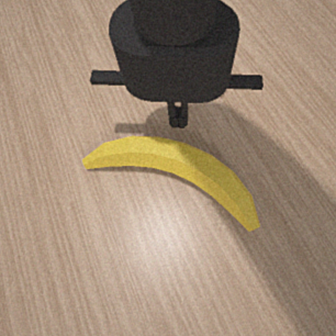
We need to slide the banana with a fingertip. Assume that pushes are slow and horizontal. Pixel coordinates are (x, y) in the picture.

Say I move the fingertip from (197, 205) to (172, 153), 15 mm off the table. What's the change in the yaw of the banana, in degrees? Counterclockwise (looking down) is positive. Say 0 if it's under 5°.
18
